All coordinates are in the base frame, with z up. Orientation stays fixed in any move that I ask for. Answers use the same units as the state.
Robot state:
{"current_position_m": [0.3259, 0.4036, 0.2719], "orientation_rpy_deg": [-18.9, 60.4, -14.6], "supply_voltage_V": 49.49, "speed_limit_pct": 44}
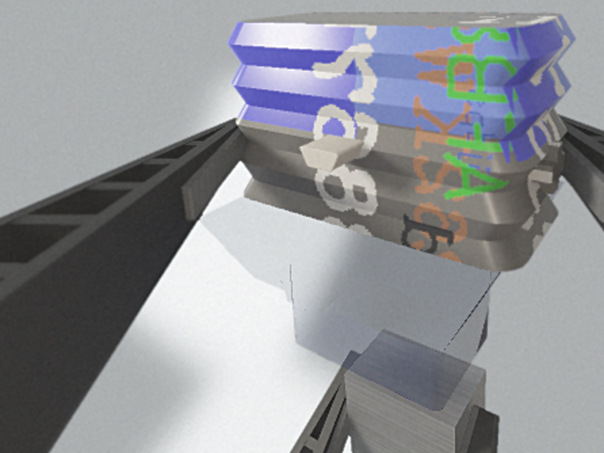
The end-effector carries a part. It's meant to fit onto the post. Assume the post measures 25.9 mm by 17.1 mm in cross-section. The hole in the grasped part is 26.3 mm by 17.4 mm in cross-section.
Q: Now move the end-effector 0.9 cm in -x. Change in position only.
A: [-0.0090, 0.0000, 0.0000]
